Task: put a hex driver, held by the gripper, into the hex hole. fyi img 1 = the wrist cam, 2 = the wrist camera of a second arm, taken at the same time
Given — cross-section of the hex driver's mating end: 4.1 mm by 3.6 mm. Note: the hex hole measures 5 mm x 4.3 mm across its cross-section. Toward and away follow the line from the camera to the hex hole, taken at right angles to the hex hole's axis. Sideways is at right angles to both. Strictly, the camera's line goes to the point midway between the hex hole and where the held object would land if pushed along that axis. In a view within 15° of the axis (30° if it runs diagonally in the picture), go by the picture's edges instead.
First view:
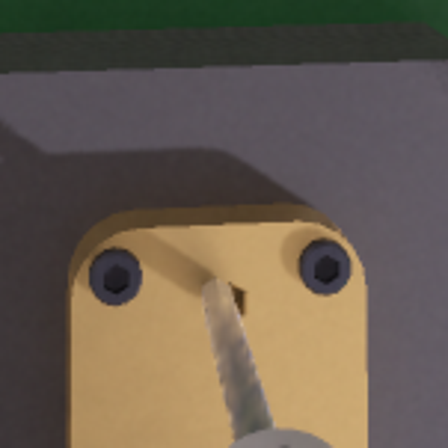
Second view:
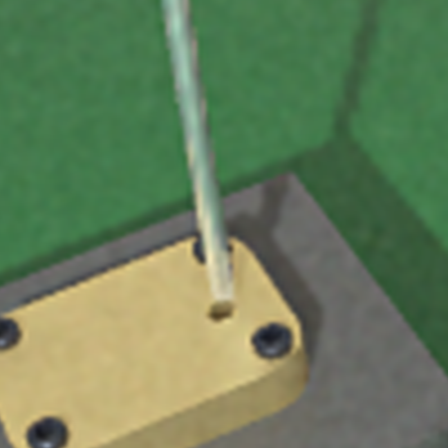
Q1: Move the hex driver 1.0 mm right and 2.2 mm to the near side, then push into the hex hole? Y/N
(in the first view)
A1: No. That move goes the wrong way. Swing the hex driver's back end 5° to the far side, pivoting on its leading end. Move the hex driver 1.0 mm right and 2.2 mm to the far side. Then slide it straight in.
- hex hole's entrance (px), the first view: (228, 303)
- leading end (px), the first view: (215, 294)
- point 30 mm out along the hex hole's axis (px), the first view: (267, 394)
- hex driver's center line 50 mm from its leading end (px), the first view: (252, 424)
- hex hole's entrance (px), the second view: (220, 310)
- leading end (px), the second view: (224, 294)
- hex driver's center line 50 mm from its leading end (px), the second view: (179, 25)
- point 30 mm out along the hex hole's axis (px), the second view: (185, 166)
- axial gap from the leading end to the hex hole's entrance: 1.2 mm
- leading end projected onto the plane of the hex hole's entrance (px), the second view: (226, 300)
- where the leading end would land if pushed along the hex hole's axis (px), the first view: (214, 291)
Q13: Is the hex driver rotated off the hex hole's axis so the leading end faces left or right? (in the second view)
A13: left
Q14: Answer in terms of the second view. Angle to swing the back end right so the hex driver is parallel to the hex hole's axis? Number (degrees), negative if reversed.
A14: -3
